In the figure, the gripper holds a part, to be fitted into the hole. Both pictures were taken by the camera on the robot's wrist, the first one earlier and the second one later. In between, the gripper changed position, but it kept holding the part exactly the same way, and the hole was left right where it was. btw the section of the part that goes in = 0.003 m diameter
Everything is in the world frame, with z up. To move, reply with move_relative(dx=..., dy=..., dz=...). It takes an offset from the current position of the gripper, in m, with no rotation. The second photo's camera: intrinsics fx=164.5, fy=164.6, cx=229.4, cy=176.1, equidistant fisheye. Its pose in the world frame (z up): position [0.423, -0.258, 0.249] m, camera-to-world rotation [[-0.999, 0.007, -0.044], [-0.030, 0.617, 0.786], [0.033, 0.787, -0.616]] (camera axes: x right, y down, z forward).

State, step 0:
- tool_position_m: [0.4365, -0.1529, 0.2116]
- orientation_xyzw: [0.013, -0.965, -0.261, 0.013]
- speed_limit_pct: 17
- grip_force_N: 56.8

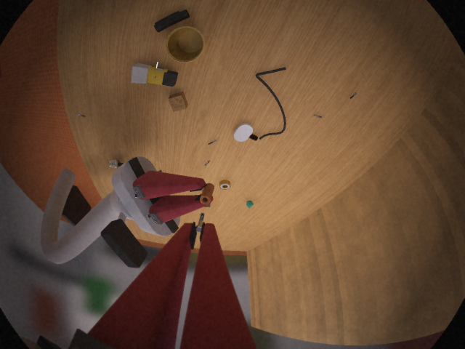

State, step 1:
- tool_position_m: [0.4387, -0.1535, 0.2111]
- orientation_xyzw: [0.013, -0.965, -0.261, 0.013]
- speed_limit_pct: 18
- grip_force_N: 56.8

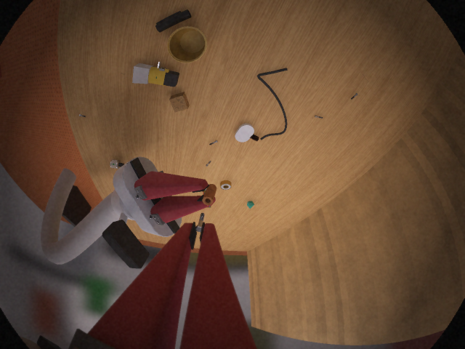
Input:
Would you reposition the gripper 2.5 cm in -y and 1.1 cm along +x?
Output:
move_relative(dx=0.0110, dy=-0.0250, dz=0.0000)
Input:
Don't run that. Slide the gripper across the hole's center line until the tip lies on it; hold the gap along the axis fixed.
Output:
move_relative(dx=0.0000, dy=0.0011, dz=0.0006)
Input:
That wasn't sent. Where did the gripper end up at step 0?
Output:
[0.4365, -0.1529, 0.2116]
